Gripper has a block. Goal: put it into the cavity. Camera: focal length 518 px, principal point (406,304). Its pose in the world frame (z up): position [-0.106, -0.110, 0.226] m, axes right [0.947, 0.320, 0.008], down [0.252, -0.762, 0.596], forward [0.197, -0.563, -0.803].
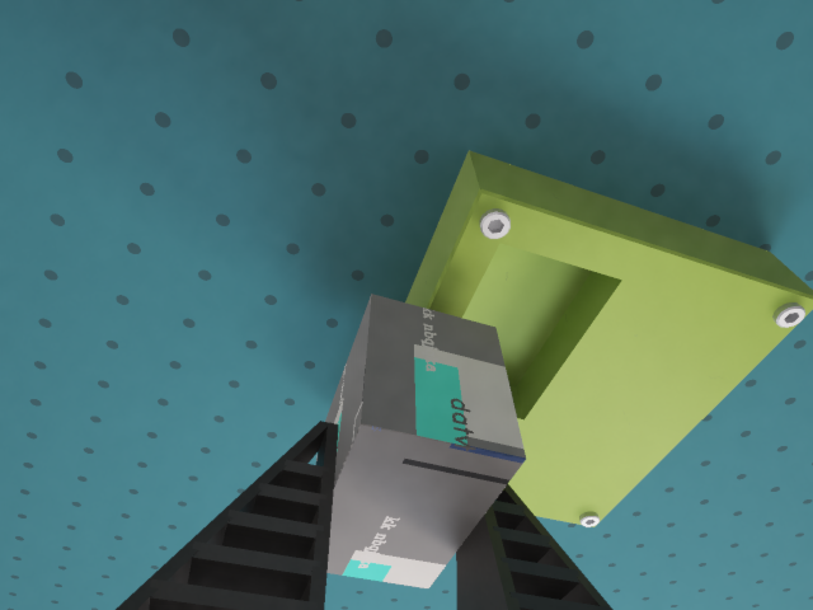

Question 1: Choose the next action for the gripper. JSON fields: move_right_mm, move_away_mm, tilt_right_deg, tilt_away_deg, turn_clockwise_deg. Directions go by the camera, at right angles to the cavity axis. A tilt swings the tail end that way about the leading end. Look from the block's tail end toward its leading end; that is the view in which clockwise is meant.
{"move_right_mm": 27.7, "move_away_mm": -3.9, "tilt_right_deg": 0, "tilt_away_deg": 0, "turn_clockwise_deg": 0}
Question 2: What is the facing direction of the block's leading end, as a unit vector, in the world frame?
[0.00, 0.00, -1.00]
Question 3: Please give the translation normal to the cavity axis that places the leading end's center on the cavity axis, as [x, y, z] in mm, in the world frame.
[22.9, 16.1, 0.0]
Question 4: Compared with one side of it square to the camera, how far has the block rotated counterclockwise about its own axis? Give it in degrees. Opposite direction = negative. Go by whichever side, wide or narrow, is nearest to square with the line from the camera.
-18
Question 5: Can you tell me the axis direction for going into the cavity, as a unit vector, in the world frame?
[0.00, 0.00, -1.00]
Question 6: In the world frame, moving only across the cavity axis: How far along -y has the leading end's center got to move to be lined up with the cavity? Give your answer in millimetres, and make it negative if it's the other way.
-16.1
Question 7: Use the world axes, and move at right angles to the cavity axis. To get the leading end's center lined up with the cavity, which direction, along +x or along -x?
+x
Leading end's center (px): (400,384)
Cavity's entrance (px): (513,343)
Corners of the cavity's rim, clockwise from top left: (500,243), (622,280), (524,419), (422,396)
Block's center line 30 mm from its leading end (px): (400,497)
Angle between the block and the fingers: 0 degrees
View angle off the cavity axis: 42 degrees
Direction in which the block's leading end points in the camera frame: [-0.01, -0.60, 0.80]
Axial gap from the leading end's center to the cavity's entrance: 5.6 mm
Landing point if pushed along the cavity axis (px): (400,368)
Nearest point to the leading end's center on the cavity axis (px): (518,359)
